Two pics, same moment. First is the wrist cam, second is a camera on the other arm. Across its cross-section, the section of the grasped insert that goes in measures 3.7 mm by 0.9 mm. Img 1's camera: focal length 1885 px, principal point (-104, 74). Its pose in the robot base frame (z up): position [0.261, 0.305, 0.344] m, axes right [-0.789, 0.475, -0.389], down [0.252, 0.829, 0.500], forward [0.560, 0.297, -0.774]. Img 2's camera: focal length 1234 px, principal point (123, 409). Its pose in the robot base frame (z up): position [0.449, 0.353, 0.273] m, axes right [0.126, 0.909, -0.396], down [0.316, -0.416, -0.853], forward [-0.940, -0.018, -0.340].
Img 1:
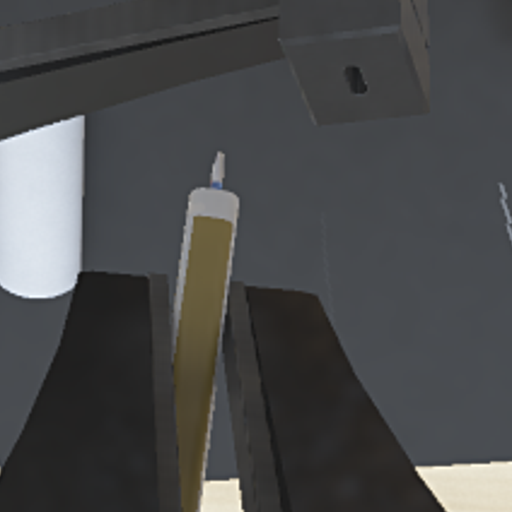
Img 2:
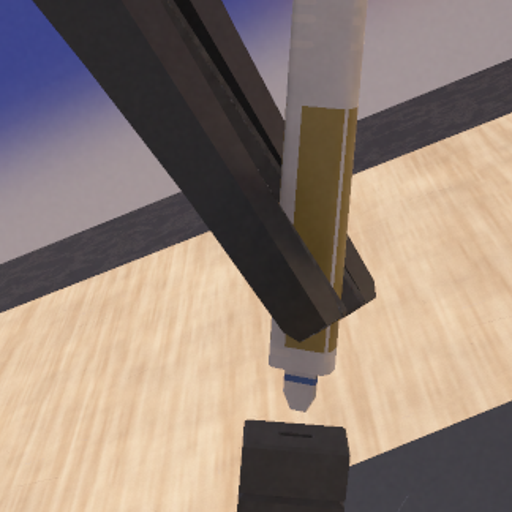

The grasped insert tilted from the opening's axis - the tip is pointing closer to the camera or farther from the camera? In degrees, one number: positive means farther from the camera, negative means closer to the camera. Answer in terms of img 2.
4
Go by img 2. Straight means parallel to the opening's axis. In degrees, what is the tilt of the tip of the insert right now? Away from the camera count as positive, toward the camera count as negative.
+4°
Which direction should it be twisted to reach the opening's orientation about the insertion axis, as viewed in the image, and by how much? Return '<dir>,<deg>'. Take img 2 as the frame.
counterclockwise,20
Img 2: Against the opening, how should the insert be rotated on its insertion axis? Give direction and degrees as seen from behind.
Anticlockwise 20°
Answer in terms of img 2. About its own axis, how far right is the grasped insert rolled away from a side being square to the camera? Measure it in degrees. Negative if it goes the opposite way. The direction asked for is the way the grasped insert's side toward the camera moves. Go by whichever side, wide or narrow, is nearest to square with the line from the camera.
-18
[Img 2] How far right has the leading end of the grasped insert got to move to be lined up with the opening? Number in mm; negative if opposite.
0
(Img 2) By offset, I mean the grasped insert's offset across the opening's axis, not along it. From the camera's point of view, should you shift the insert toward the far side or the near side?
The far side
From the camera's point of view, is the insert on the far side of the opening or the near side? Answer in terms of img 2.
The near side
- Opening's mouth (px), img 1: (355, 81)
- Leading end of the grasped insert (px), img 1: (219, 158)
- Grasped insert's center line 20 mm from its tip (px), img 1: (189, 383)
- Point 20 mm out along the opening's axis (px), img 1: (355, 301)
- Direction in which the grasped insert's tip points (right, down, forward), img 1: [0.21, -0.81, 0.55]
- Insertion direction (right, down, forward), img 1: [0.14, -0.82, 0.56]
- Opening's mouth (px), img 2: (295, 434)
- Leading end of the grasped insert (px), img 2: (298, 410)
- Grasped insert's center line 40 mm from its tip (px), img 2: (328, 22)
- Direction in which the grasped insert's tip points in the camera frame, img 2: [-0.02, 0.93, 0.37]
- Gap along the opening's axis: 6 mm
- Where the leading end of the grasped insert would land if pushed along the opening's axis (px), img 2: (292, 466)
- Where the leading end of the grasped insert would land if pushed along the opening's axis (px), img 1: (222, 92)
